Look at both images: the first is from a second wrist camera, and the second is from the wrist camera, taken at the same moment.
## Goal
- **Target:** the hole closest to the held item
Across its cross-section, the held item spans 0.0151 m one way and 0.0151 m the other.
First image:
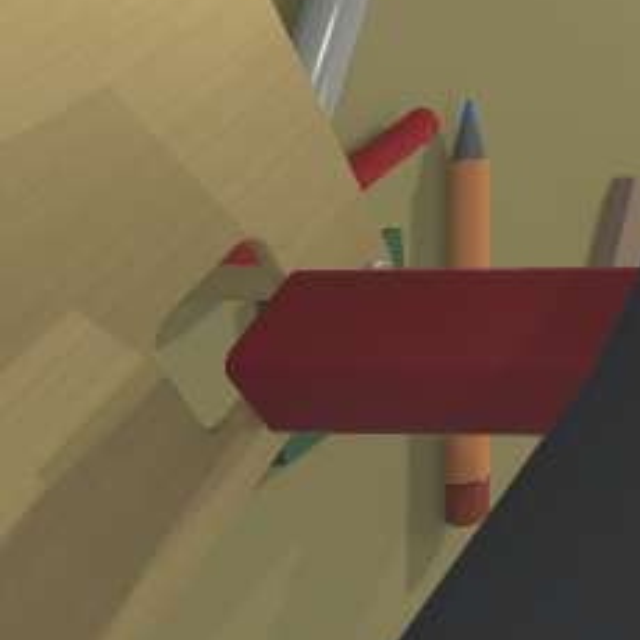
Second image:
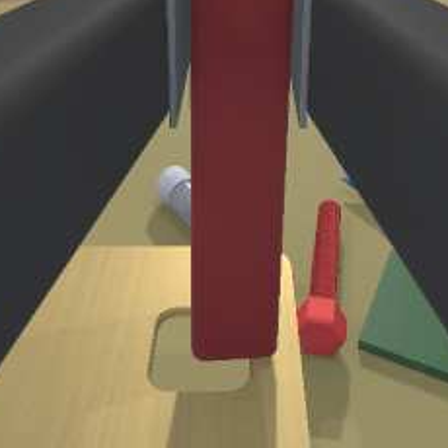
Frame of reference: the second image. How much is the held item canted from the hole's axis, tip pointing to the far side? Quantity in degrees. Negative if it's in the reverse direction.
+1
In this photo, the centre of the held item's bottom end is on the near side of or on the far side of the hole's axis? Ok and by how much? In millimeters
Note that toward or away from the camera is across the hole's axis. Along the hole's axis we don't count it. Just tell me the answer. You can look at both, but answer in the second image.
far side, 2 mm
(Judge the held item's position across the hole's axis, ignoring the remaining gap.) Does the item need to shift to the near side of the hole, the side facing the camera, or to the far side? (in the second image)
near
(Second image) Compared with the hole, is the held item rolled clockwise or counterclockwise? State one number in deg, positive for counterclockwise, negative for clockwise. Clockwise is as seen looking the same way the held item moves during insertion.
+5
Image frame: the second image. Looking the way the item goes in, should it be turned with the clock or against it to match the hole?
With it
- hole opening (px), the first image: [237, 332]
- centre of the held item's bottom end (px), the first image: [286, 349]
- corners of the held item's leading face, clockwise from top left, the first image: [297, 261], [346, 336], [275, 441], [215, 365]
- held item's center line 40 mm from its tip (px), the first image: [591, 350]
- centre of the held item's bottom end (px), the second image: [232, 325]
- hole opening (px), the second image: [201, 346]
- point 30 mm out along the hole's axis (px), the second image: [201, 202]
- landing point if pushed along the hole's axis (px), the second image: [232, 335]
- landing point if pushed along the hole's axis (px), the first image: [268, 349]
